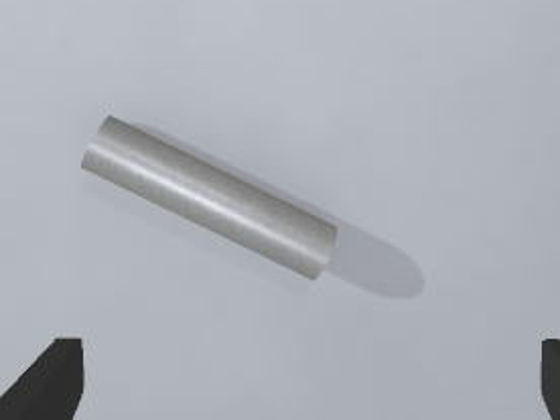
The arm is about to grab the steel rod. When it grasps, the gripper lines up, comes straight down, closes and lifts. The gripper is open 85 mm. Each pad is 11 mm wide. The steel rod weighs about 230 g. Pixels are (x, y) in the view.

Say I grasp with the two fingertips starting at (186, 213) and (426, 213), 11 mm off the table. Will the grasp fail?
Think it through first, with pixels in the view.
Way in: a finger hits the steel rod at (182, 210).
Answer: Yes
